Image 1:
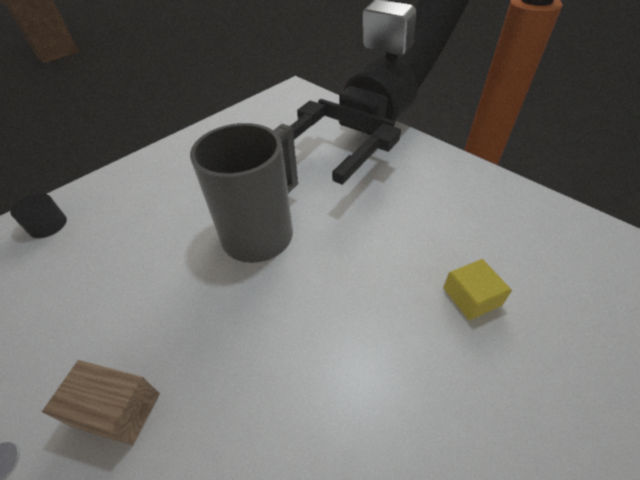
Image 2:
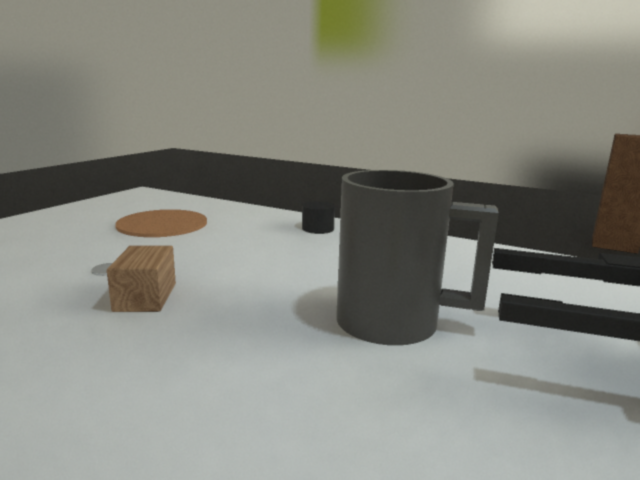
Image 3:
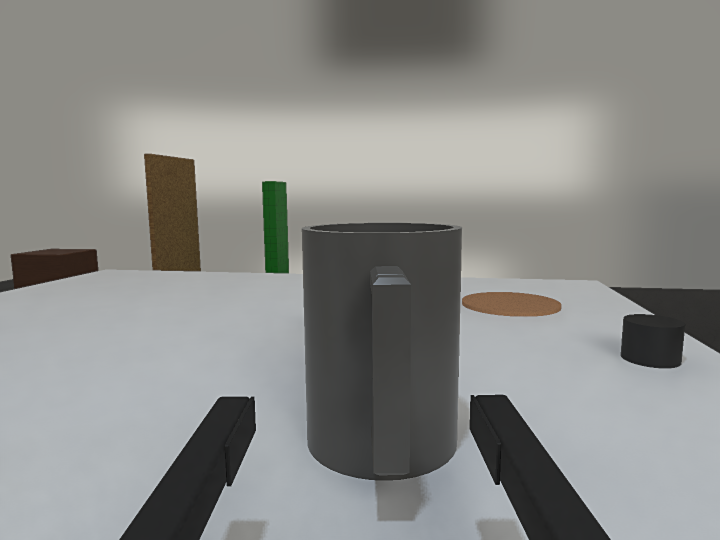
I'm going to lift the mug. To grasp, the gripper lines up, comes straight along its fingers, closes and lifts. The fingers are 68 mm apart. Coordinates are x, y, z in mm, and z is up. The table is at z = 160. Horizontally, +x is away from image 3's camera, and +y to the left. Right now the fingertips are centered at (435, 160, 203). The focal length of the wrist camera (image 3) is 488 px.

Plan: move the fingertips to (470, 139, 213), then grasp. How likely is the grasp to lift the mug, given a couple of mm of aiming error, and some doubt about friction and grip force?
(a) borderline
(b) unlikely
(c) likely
c

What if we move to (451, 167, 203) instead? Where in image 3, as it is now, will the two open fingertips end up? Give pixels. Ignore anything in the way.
(244, 393) and (439, 392)

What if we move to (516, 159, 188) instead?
(294, 369) and (434, 368)

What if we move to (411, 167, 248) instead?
(203, 288) and (469, 286)

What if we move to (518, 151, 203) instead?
(309, 337) and (449, 336)

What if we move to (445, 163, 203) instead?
(254, 400) and (455, 399)

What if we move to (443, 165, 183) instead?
(249, 461) and (449, 459)

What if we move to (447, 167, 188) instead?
(244, 438) and (439, 437)

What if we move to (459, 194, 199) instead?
(177, 394) and (362, 393)
